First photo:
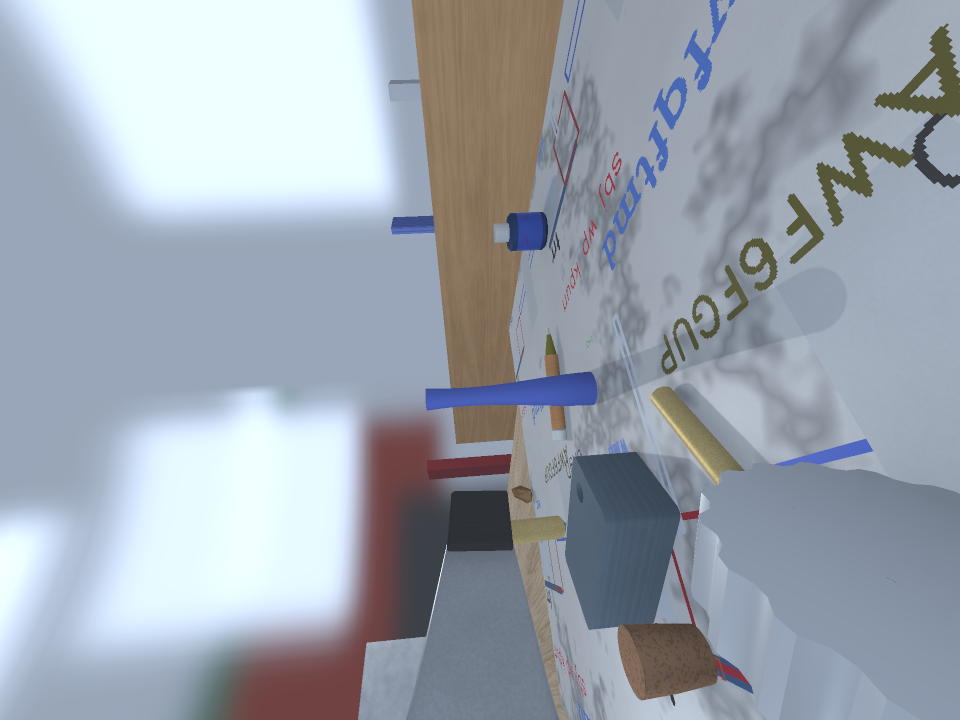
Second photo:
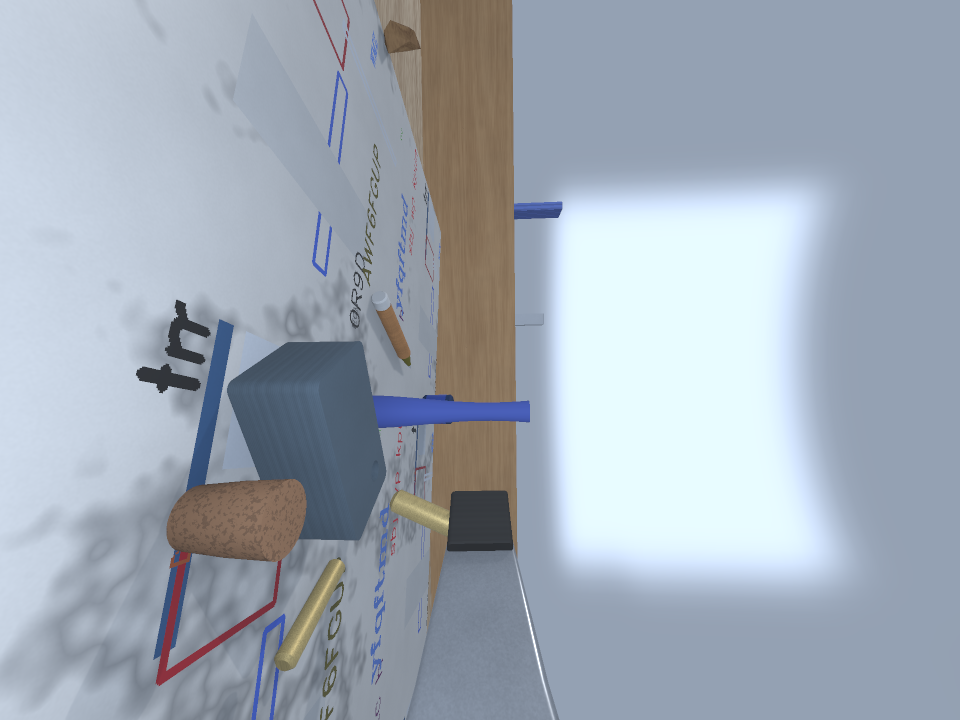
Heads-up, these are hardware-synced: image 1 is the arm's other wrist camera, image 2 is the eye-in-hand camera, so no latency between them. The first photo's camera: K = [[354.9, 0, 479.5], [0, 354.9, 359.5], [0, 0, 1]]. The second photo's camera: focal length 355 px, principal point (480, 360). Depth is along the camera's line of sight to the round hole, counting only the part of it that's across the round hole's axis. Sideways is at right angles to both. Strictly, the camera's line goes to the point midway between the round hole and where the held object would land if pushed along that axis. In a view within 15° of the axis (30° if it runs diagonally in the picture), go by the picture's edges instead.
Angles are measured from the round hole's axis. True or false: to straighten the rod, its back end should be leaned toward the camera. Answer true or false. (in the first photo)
false

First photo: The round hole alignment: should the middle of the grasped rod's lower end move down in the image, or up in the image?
up

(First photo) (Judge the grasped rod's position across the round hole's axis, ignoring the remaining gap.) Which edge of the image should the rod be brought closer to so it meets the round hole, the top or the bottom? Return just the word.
top

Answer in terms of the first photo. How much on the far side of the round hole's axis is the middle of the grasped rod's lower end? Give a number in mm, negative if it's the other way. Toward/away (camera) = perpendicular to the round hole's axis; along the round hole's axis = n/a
-10

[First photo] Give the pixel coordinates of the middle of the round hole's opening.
(579, 492)

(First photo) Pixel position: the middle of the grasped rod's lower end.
(561, 526)

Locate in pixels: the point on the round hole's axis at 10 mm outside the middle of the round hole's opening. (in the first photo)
(557, 494)

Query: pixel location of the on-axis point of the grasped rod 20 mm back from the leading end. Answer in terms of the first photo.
(518, 531)

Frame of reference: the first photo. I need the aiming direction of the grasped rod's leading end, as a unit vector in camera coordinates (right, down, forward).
[0.92, 0.08, 0.38]

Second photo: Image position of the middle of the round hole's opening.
(375, 471)

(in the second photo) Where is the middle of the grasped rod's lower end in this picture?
(393, 498)

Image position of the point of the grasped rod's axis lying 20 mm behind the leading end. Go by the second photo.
(440, 519)

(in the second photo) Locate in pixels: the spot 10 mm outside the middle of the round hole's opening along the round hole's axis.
(397, 471)

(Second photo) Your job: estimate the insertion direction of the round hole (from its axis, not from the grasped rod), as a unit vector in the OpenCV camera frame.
[-1.00, 0.01, 0.06]

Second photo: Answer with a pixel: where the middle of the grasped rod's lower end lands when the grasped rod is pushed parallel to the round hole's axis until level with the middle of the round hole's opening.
(361, 498)

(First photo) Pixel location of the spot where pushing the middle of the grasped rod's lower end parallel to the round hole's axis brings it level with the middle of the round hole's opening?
(592, 523)
